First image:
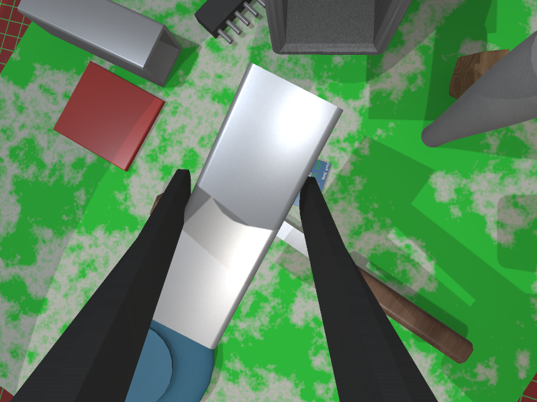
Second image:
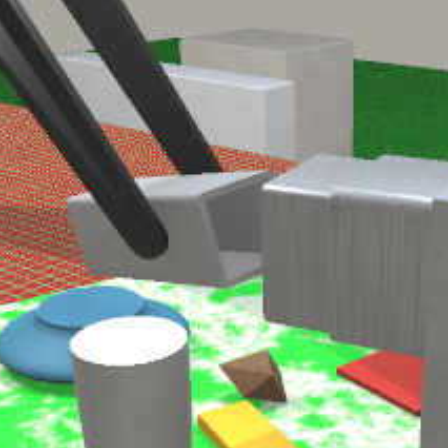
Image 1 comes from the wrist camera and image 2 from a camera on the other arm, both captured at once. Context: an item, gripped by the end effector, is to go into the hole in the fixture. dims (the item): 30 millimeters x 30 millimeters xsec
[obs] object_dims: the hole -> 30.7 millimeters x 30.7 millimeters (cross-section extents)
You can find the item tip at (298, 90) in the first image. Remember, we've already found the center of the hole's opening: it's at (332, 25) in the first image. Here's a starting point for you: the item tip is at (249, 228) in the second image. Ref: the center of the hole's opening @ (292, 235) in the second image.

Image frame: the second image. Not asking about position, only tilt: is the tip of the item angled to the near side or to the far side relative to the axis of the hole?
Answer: near side
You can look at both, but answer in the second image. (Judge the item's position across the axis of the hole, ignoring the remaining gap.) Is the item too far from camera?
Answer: Yes
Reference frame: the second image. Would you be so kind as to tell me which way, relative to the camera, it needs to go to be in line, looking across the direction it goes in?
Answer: Toward the camera
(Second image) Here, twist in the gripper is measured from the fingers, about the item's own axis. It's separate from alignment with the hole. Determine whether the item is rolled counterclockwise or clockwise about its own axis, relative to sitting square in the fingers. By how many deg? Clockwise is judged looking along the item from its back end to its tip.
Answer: counterclockwise, 11°
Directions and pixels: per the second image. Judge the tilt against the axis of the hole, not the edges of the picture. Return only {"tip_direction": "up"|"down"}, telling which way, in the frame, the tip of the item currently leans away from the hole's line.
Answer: {"tip_direction": "up"}
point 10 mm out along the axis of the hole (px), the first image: (331, 57)
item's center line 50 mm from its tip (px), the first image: (233, 221)
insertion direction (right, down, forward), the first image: [0.05, -1.00, 0.02]
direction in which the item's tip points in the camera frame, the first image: [0.44, -0.86, -0.26]
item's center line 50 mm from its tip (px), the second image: (166, 227)
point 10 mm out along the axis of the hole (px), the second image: (261, 231)
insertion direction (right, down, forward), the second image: [0.93, 0.17, -0.33]
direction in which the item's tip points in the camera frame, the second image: [0.66, 0.10, -0.75]
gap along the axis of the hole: 19.3 mm
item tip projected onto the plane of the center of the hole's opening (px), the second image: (306, 237)
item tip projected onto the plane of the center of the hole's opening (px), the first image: (300, 31)
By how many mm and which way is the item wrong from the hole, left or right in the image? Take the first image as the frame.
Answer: 9.9 mm left
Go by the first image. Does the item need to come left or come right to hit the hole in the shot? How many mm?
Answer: Right, 9.9 mm
